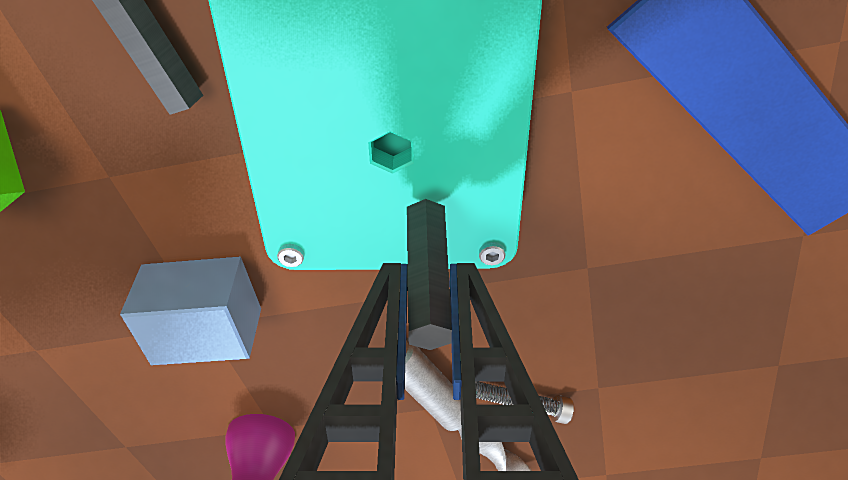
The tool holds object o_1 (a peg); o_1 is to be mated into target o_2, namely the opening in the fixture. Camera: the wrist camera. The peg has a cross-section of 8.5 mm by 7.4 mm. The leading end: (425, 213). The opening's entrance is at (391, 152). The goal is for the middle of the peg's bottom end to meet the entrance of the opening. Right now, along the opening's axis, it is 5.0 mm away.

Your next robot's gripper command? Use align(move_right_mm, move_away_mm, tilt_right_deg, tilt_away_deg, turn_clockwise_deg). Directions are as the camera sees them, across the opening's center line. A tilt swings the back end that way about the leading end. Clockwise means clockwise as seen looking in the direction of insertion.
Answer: align(-7.0, -10.5, -2, -9, -1)
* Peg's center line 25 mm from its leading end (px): (429, 321)
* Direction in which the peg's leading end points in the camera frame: [-0.03, -0.78, 0.63]
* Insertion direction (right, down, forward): [0.00, -0.67, 0.74]
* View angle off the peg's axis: 48.9°
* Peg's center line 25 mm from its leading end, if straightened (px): (425, 308)
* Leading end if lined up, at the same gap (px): (390, 168)
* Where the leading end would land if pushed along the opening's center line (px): (425, 197)
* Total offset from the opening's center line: 13 mm
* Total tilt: 9.0°
